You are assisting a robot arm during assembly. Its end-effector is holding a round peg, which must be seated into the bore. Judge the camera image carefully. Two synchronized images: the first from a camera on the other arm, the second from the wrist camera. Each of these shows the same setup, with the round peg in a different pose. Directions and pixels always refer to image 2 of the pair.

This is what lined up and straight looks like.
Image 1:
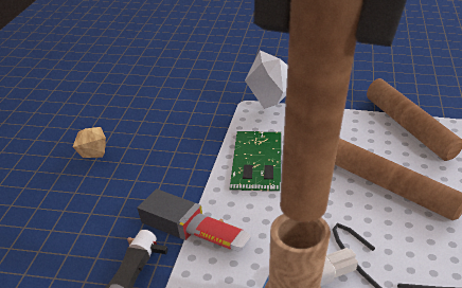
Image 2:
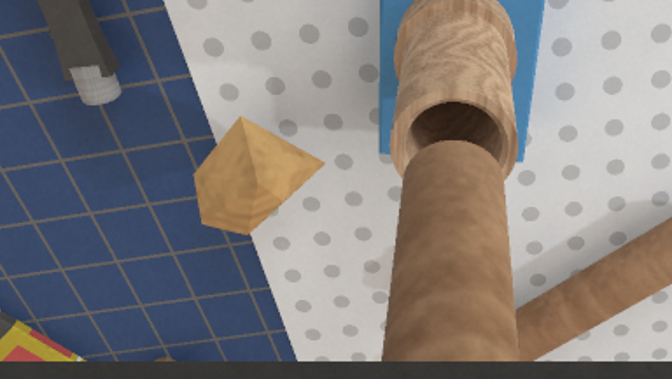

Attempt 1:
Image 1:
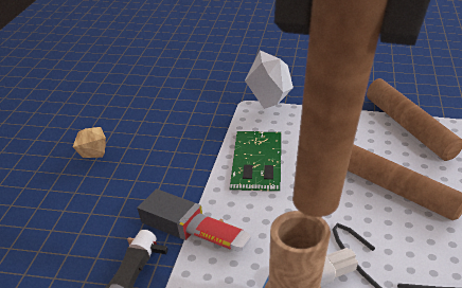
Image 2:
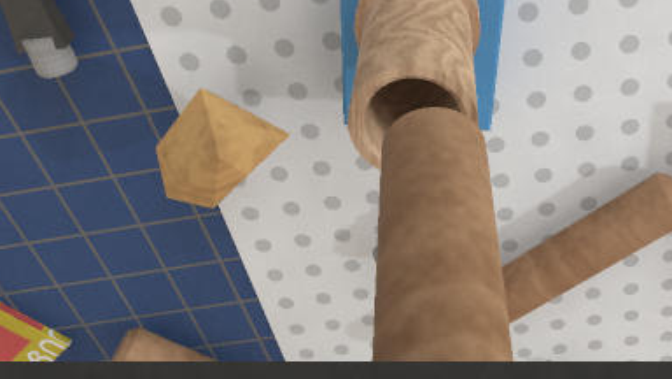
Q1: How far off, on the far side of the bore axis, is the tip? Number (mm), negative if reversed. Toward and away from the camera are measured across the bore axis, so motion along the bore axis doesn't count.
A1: -3.3
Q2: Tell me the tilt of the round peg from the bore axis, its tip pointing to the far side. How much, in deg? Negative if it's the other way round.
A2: -3
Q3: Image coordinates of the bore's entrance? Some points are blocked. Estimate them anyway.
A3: (413,125)
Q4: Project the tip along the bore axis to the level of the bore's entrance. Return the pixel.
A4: (433,108)
